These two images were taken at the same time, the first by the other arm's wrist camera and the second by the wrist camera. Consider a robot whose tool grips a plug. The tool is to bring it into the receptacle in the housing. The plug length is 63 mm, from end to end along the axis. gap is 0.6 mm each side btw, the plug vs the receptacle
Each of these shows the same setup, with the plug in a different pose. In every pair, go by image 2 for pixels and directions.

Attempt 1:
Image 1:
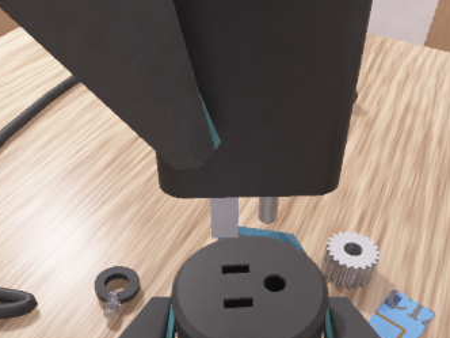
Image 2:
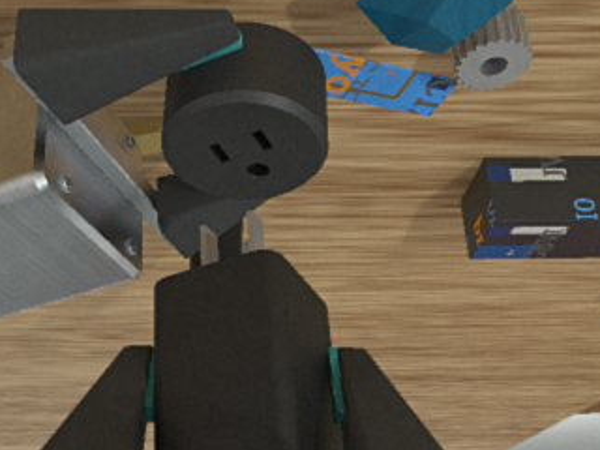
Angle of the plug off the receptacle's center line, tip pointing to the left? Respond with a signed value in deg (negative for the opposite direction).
4

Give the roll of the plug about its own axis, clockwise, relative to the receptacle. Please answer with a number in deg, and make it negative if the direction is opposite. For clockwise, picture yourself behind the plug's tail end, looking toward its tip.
1

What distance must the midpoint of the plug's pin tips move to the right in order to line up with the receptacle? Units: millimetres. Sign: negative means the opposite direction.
1.6

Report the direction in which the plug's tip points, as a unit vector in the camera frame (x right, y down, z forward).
[-0.06, -0.90, 0.43]

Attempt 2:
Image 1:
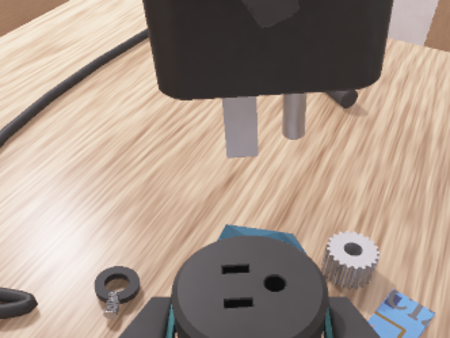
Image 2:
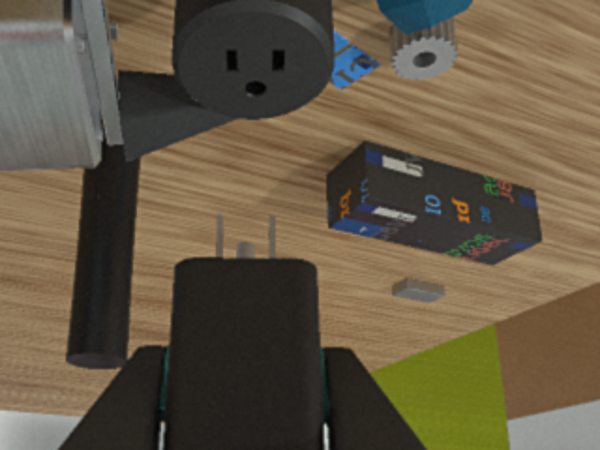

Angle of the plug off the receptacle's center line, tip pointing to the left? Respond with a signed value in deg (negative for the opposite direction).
0

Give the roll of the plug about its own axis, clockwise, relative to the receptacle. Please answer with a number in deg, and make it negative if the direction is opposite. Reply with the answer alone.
2

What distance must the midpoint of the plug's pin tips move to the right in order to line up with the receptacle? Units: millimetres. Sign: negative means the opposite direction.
2.1

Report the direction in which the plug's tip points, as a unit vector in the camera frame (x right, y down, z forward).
[0.01, -0.90, 0.44]
